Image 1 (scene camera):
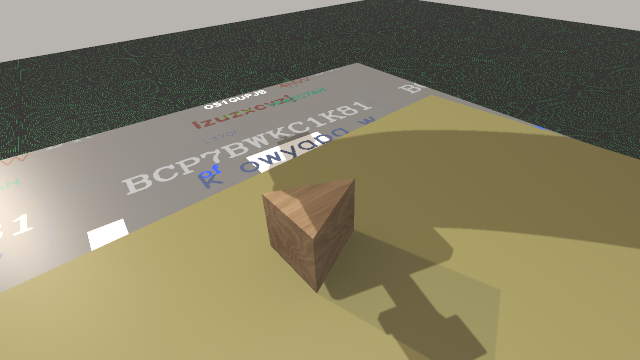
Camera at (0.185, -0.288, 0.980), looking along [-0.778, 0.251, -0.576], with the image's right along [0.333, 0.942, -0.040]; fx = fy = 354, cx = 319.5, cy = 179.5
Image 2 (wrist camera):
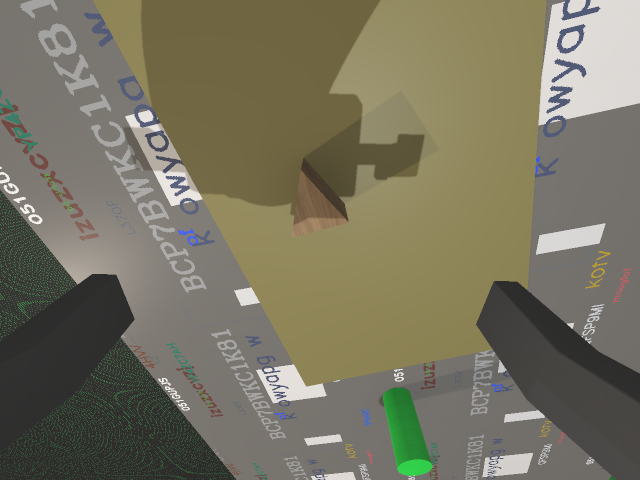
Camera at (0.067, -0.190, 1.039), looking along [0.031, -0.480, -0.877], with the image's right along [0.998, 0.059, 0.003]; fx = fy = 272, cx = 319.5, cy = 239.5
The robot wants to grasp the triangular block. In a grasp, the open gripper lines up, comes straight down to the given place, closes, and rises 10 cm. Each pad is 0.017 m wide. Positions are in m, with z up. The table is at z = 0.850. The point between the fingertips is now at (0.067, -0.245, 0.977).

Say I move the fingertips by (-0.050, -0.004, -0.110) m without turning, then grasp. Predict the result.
A finger hits the triangular block on the way in.
